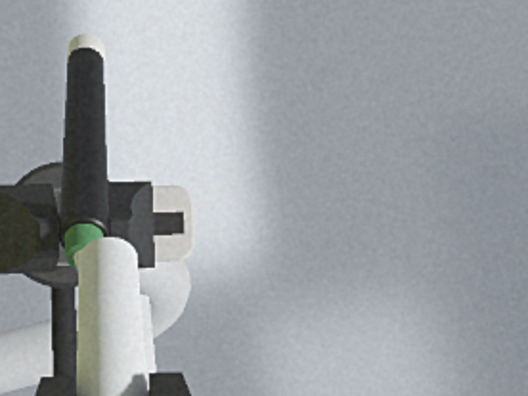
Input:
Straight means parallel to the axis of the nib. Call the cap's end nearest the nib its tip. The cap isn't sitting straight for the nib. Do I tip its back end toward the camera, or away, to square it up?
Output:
Away
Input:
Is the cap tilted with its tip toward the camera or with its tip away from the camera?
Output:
It's tilted 4° with its tip away from the camera.
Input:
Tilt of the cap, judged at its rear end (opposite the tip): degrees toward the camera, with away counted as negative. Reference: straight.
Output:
4°
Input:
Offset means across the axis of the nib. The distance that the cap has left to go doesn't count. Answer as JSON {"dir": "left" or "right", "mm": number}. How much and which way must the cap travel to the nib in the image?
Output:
{"dir": "left", "mm": 6.3}
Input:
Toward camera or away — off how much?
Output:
5.9 mm toward the camera.
